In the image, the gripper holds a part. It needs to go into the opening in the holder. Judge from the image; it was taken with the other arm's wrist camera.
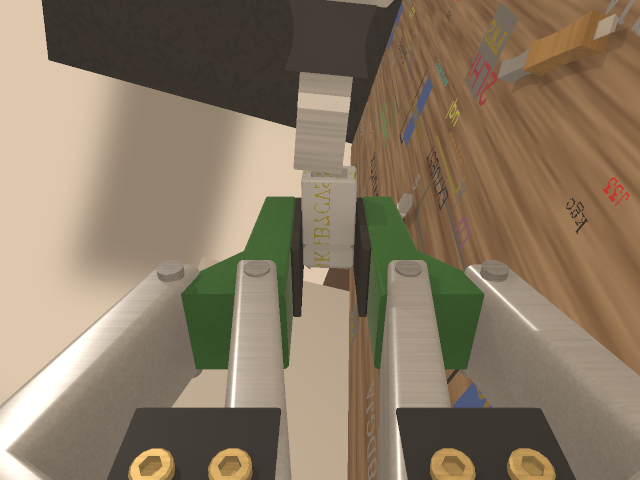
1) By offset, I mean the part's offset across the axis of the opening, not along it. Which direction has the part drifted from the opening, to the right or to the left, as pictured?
It has drifted to the left.
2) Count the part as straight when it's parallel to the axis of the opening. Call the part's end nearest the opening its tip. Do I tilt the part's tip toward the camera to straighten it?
No.
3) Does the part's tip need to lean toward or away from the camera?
It needs to lean away from the camera.
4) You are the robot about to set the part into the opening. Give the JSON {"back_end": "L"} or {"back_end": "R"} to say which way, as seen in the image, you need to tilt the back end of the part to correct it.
{"back_end": "L"}
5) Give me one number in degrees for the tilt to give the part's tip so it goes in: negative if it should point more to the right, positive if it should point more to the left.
-5°
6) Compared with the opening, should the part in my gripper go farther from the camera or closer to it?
It should go farther from the camera.
